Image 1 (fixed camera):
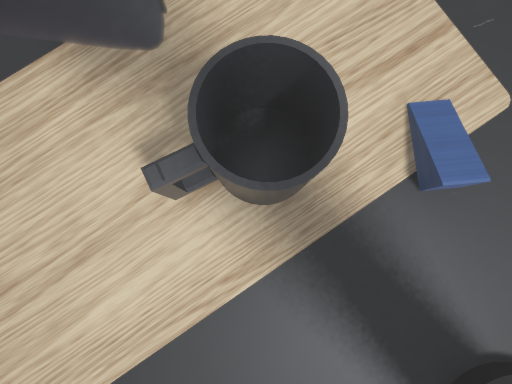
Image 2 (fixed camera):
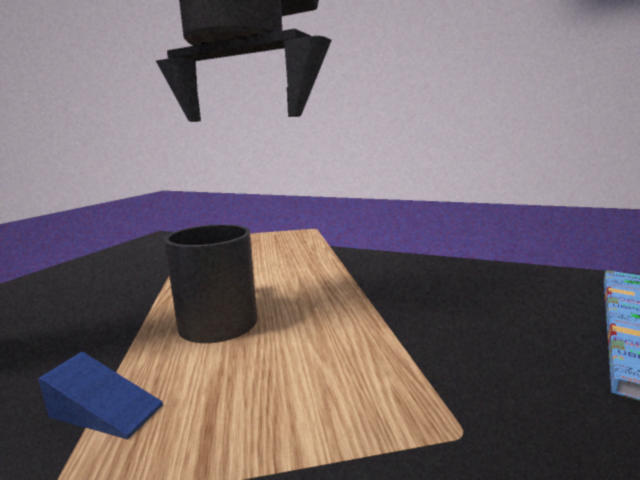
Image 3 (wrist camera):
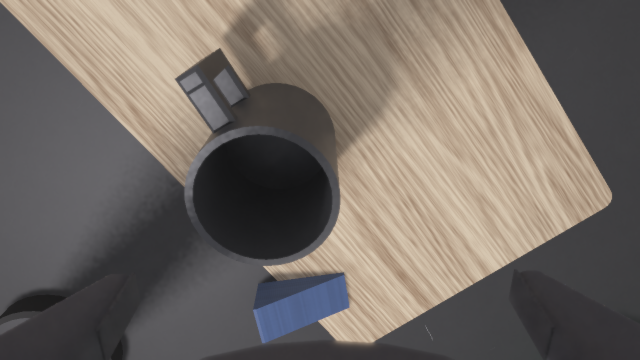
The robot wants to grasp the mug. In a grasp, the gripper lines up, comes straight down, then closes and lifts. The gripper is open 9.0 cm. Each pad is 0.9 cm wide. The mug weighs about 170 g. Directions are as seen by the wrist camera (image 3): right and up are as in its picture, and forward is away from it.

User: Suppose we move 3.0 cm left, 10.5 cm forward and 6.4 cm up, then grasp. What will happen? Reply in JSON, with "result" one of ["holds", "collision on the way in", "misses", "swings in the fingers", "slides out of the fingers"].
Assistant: {"result": "holds"}

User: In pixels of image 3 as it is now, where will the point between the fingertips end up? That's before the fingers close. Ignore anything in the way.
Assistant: [257, 97]

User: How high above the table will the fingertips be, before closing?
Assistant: 4.8 cm

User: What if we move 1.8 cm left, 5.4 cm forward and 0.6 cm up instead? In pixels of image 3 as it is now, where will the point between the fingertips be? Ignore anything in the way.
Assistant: [272, 235]

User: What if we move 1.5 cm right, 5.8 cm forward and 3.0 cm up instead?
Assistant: [363, 166]

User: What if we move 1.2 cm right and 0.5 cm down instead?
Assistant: [373, 306]

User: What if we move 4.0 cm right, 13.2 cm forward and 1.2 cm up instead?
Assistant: [398, 205]
